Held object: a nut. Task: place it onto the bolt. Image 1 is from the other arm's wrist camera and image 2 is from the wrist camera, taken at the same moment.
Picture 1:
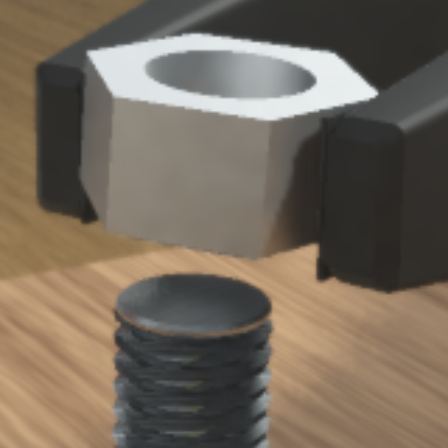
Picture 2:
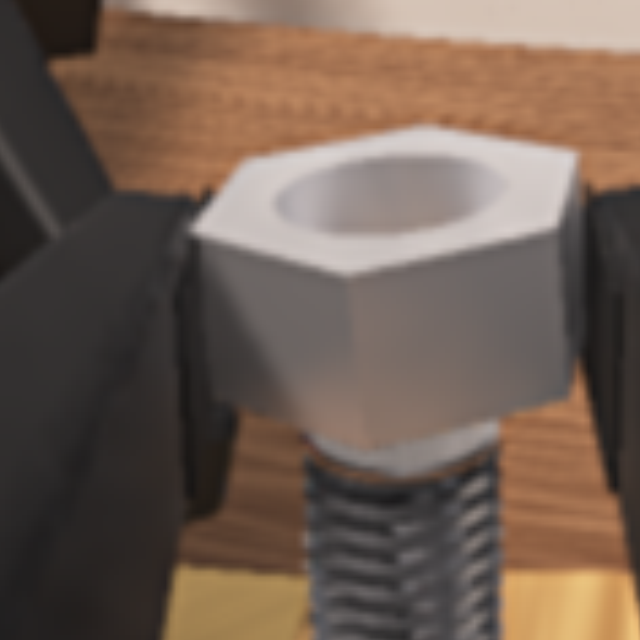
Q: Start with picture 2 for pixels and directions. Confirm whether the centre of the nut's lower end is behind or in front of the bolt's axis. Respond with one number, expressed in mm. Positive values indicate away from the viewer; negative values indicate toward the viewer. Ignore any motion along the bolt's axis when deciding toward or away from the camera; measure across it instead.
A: -5.0

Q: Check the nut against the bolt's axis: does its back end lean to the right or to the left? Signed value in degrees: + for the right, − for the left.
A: -4

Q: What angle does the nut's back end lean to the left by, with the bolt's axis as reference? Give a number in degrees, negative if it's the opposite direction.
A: +4
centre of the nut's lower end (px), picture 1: [219, 205]
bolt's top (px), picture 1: [193, 298]
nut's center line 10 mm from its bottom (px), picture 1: [227, 109]
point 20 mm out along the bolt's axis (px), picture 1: [198, 101]
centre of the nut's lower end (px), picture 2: [407, 359]
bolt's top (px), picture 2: [400, 424]
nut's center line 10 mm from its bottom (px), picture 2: [394, 238]
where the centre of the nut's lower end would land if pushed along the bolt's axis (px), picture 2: [410, 454]
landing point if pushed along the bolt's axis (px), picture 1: [217, 283]
